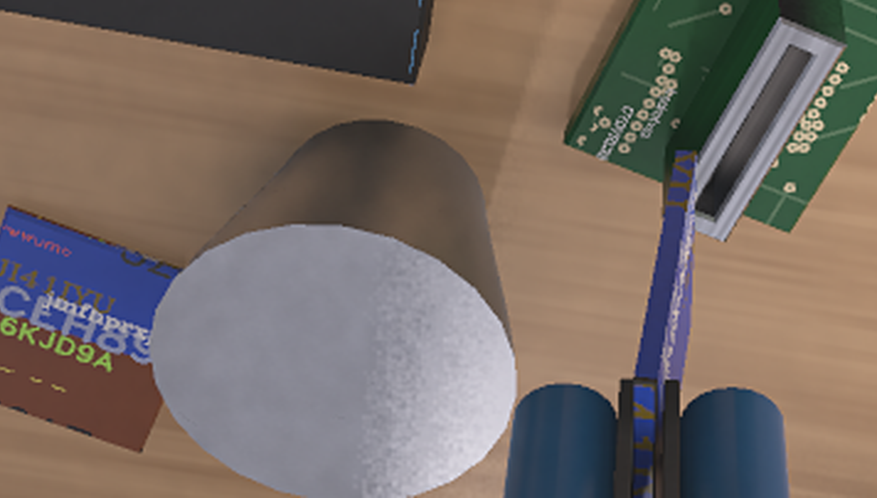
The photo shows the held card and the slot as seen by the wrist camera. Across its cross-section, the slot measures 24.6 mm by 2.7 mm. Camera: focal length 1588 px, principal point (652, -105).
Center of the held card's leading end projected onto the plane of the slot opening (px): (686, 175)
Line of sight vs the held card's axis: 42.0°

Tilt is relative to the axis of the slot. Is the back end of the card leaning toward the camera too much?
No

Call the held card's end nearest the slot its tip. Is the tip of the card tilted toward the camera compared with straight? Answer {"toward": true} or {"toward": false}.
{"toward": true}

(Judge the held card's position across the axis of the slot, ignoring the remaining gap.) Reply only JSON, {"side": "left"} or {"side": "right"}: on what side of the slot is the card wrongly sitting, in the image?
{"side": "left"}

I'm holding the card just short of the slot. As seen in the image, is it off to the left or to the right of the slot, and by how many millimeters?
To the left, 7.3 mm

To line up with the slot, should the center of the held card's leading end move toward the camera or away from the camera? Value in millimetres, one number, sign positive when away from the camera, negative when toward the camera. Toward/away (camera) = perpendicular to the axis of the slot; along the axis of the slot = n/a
-5.4
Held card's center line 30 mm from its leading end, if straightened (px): (678, 454)
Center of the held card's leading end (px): (684, 238)

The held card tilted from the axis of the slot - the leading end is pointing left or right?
Right

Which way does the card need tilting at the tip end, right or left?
Left
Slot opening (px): (751, 136)
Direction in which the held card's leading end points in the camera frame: [0.13, -0.49, 0.86]

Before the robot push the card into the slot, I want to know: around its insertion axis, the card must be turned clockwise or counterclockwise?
Clockwise

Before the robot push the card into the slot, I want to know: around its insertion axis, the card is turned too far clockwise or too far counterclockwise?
Too far counterclockwise
